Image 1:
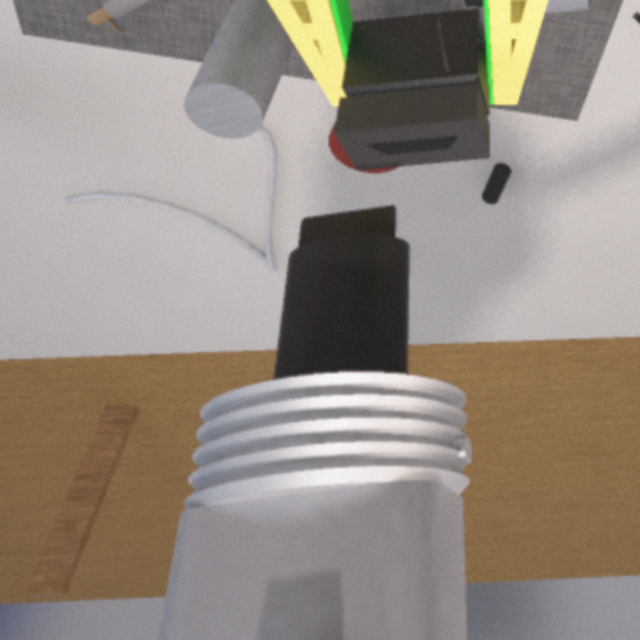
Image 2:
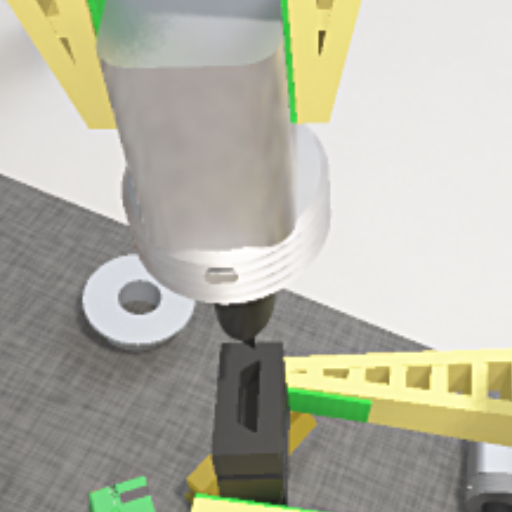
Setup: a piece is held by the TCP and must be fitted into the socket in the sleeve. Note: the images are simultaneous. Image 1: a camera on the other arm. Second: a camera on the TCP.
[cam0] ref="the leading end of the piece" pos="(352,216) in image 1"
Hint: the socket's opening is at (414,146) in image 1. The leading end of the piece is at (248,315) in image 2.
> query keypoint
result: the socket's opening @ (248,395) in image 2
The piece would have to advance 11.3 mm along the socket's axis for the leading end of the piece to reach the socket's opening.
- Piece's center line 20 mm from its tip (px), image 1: (342,359)
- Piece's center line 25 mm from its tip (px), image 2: (233,220)
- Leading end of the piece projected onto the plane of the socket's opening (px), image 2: (254,354)
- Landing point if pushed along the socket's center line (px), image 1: (361,149)
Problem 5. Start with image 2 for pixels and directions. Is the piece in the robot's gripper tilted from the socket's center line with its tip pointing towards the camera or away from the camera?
Away
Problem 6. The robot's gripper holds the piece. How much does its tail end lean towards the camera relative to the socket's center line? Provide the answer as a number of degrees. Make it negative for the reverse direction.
3
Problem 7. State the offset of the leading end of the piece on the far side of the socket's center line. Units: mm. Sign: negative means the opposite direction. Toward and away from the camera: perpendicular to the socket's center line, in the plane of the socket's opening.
7.9
